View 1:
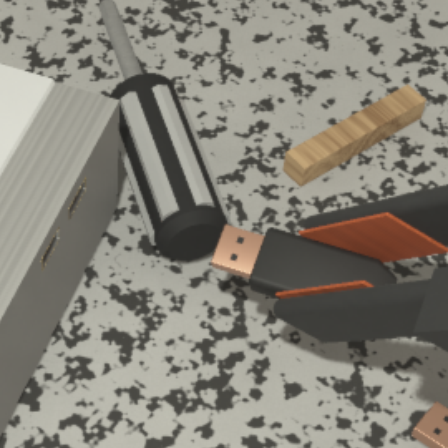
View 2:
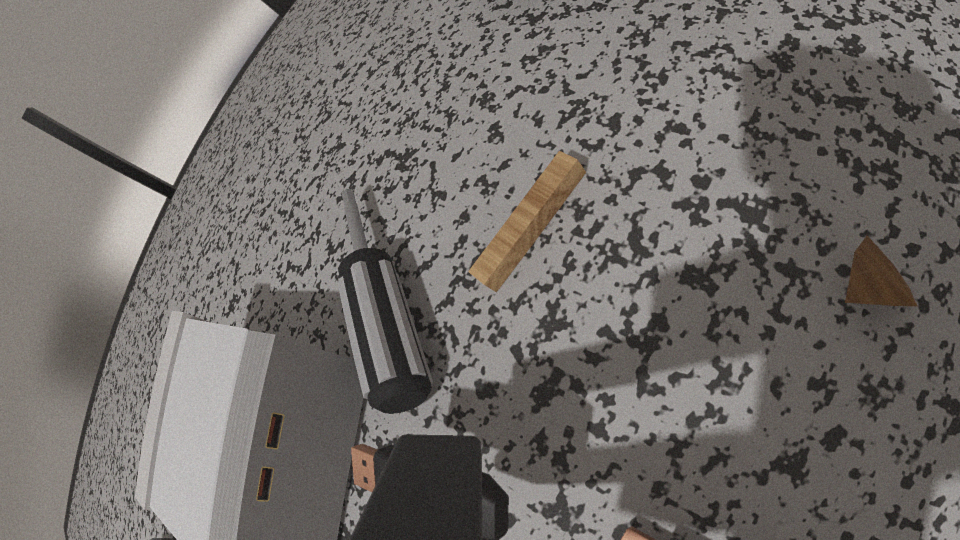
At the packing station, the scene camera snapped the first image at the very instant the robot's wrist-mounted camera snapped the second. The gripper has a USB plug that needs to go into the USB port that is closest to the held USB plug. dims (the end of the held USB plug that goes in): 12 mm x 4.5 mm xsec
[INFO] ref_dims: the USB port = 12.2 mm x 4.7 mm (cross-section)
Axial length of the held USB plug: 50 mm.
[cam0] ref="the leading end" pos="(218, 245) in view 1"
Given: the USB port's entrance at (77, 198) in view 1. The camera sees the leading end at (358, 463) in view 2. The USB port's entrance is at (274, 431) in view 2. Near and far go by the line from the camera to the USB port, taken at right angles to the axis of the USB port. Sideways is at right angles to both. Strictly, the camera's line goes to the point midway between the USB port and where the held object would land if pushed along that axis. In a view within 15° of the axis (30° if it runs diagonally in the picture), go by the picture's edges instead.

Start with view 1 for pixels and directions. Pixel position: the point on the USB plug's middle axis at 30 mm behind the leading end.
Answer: (321, 277)
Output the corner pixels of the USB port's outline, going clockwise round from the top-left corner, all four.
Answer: (85, 177), (85, 188), (69, 218), (69, 208)
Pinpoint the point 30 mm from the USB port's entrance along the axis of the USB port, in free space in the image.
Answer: (176, 228)
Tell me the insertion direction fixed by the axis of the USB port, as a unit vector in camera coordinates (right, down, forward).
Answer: [-0.94, -0.29, 0.20]
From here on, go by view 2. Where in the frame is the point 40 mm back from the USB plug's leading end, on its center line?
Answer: (467, 506)
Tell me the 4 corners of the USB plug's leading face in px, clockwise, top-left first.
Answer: (350, 446), (362, 443), (365, 479), (353, 484)
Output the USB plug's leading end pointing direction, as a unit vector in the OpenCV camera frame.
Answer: [-0.81, 0.01, 0.59]
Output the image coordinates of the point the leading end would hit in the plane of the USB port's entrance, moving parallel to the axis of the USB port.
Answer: (279, 432)
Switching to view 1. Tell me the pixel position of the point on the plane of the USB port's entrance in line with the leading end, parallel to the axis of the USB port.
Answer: (77, 202)
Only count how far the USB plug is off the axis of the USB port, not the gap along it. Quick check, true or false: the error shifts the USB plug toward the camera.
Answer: False
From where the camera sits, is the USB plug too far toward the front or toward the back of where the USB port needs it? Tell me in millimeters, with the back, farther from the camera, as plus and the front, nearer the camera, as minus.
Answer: +1.4 mm
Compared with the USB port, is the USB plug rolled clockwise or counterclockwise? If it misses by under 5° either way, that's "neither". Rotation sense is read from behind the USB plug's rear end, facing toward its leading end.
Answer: counterclockwise
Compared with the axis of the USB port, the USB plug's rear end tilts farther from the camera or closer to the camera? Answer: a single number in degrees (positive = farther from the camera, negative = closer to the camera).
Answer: -3
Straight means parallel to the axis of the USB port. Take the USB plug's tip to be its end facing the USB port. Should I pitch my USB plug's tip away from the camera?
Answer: No.
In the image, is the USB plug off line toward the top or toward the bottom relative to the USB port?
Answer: Toward the bottom
